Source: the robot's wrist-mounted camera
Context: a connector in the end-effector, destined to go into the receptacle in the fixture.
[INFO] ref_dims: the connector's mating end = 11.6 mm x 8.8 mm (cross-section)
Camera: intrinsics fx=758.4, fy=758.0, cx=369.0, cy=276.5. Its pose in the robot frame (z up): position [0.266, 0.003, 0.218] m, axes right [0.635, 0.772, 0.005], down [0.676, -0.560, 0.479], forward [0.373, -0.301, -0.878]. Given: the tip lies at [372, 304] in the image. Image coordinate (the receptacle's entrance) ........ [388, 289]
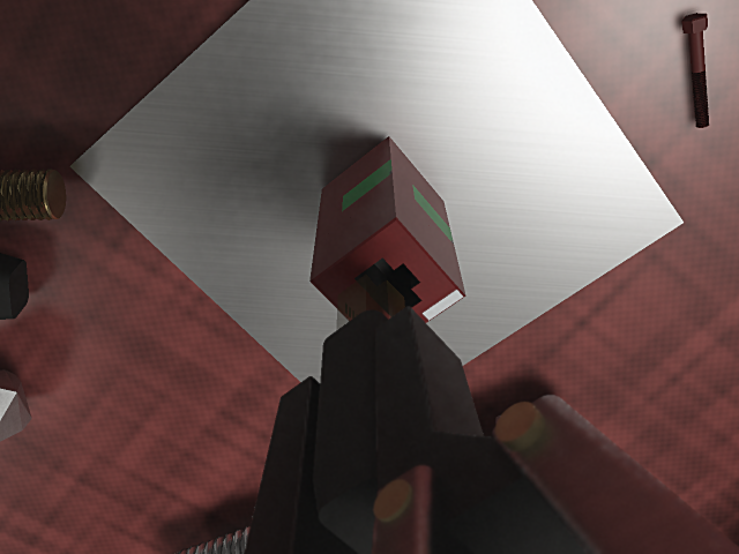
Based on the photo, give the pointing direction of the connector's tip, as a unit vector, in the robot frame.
[-0.01, 0.01, -1.00]
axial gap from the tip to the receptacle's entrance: 3.4 mm

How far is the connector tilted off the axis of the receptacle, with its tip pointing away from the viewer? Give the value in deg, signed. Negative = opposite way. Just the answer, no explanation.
-1

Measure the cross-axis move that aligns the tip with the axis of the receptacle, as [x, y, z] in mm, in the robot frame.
[1.0, 3.1, 0.0]
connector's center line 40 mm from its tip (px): [376, 455]

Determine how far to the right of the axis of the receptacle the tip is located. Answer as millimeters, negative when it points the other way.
-3.1
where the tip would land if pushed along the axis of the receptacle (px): [372, 295]
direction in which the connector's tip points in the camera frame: [-0.01, -0.49, 0.87]

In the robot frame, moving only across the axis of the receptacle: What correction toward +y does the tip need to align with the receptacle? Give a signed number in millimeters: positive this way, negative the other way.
3.1
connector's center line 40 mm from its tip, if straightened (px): [374, 452]

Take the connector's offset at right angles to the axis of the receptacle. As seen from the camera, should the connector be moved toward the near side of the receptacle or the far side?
near

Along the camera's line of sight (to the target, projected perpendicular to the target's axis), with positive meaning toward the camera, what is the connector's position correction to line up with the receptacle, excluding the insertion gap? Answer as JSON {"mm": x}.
{"mm": 1.1}
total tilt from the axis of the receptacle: 1°
